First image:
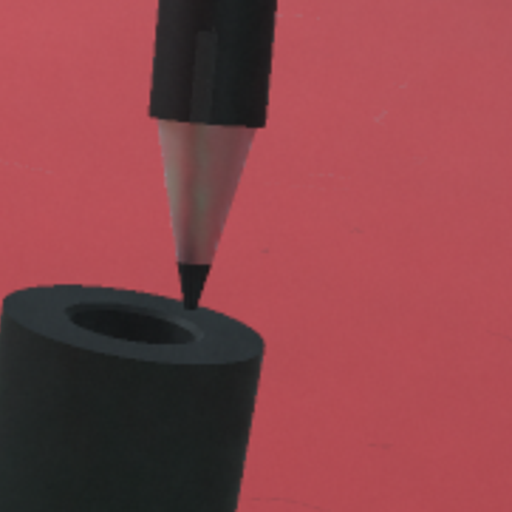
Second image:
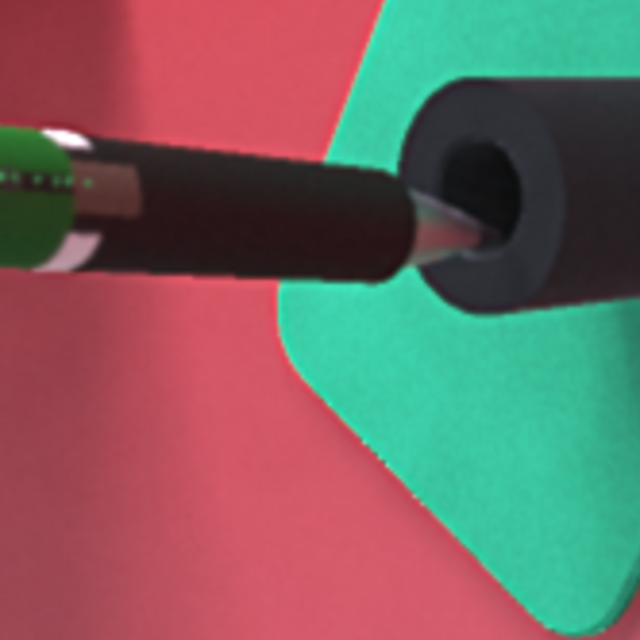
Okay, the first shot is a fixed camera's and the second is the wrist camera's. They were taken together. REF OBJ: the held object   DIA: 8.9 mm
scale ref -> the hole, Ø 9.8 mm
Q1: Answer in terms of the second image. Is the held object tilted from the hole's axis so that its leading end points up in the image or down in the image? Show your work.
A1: Leading end at (497, 236)
30 mm back along its center line: (215, 214)
If it were straight, that would be at (189, 260)
The difference has a component of 44.8 px up in the image
At about 14.23 px/mm, that's 44.8 / 14.23 = 3.1 mm
Its tail end leans asin(3.1 / 30) = 6° that way, so its leading end points down in the image
Final answer: down
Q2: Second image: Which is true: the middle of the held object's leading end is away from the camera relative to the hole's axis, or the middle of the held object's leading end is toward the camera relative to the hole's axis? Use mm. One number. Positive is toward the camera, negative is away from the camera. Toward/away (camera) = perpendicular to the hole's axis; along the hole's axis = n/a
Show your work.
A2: The second image: leading end at (497, 236), hole at (477, 197)
The first image: leading end at (190, 309), hole at (133, 323)
Let g be the gap along the axis, d the offset away from the second image's camera, and s the offset downward in the second image
s ≈ 3.3 mm
In the second image it looks -1.4 mm out along the axis: 0.72 g + 0.69 d - 0.01 s = -1.4
In the first image it looks 1.7 mm out along the axis: 0.97 g - 0.24 d - 0.07 s = 1.7
Solving: g = 1.2 mm, d = -3.2 mm
Final answer: 3.2
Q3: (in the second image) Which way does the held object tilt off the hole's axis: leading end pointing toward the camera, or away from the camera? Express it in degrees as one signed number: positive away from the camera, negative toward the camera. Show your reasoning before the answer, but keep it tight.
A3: If it were straight, the held object would be seen about 46° from end-on
It's seen about 40° from end-on
Its tail end leans 46 - 40 = 6° toward the camera, so its leading end points away from the camera
Final answer: 6
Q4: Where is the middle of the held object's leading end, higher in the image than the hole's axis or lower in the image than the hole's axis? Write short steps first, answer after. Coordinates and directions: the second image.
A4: Leading end at (497, 236), hole at (477, 197)
Gap along the axis ≈ 1.2 mm
Pushed straight in, it lands at (507, 235)
Its miss has a component of 40.2 px down in the image
Scale that way ≈ 12.05 px/mm
Offset = 40.2 / 12.05 = 3.3 mm
Final answer: lower
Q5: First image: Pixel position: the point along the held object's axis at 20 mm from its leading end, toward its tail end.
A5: (213, 46)
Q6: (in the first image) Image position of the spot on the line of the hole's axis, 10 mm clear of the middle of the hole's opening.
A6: (154, 194)
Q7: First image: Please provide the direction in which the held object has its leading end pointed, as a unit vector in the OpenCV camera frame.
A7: [-0.08, 0.99, 0.08]
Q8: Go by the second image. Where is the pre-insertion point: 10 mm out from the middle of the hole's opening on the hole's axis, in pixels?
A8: (385, 202)
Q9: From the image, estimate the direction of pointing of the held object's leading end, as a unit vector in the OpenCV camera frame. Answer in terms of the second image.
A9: [0.54, 0.00, 0.84]
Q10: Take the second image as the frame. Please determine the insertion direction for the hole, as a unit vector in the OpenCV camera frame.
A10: [0.61, -0.10, 0.78]
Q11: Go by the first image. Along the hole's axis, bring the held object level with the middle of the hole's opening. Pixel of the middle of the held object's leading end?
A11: (187, 324)
